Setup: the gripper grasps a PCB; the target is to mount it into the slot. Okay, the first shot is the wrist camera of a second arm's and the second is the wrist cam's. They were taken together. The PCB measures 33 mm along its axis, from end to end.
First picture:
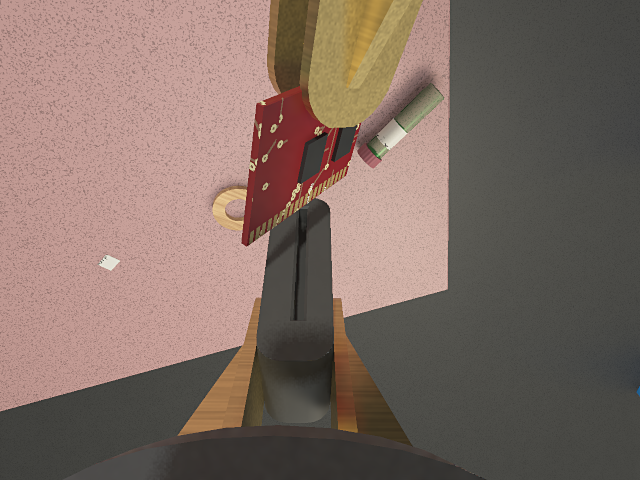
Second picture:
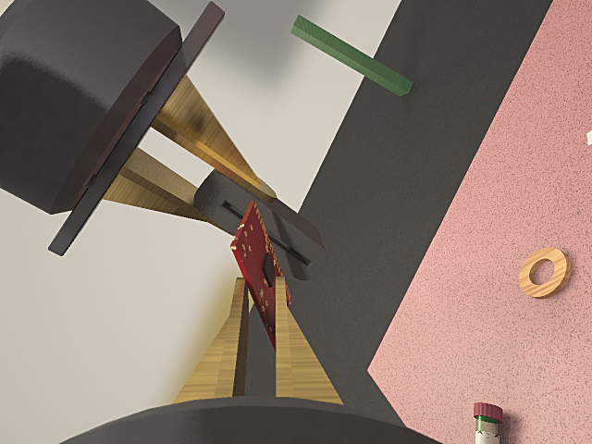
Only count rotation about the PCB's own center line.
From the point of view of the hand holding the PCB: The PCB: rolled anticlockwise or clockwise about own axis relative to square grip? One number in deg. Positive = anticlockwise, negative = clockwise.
18

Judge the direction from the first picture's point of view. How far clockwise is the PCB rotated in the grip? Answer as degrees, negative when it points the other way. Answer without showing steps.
-18

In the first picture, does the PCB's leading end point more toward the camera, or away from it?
Away

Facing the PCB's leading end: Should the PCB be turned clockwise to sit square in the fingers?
No
